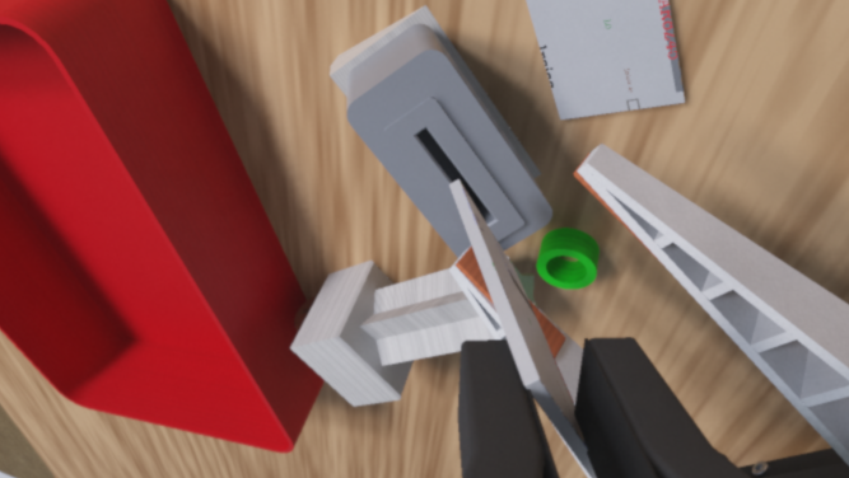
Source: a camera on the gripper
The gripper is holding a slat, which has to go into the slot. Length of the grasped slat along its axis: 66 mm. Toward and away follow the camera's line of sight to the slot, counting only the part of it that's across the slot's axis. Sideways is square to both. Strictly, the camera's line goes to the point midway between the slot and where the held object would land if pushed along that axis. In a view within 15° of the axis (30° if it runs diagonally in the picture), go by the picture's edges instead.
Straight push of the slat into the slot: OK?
No. Tilt the slat's rear end 8° nearer to the camera, pivoting on its leading end. Turn it 5° anticlockwise, as seen from its rear end. Shift the slat 2.3 mm to the left and 7.6 mm nearer to the camera. Then push it straight in.
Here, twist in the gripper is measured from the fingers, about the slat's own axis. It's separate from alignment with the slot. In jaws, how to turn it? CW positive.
+30°
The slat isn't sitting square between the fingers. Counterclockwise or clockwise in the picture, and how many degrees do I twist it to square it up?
Clockwise, 30°
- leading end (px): (483, 228)
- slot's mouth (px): (457, 179)
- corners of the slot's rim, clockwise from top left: (416, 135), (426, 128), (495, 220), (485, 226)
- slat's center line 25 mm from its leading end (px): (508, 289)
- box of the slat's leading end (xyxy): [448, 178, 514, 272]
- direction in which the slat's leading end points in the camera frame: [-0.12, -0.53, 0.84]
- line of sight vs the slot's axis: 27°
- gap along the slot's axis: 18.0 mm
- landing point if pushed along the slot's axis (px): (472, 198)
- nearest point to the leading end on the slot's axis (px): (467, 208)
